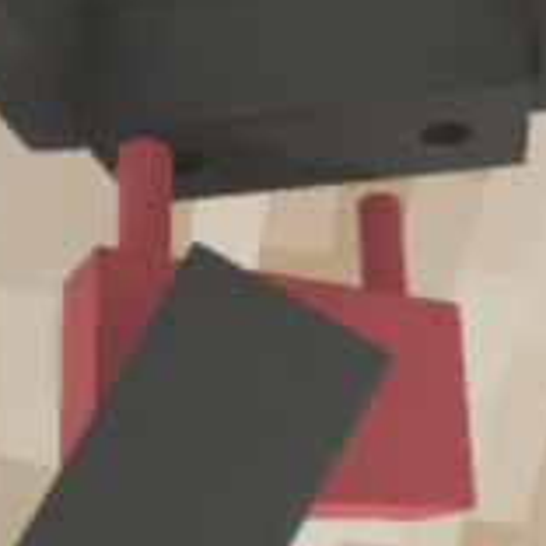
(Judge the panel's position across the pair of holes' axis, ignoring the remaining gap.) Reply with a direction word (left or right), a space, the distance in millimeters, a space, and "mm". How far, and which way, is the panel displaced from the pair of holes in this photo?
left 5.7 mm
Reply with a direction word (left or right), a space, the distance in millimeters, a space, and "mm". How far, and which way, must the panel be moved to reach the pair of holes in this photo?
right 5.7 mm
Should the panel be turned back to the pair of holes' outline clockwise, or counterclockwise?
counterclockwise
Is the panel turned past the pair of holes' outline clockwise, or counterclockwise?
clockwise
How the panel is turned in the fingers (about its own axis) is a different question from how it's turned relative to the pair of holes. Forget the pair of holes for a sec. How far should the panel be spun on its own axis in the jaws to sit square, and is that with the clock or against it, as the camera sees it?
25 degrees against the clock
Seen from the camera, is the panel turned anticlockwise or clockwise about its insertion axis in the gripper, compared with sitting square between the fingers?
Clockwise
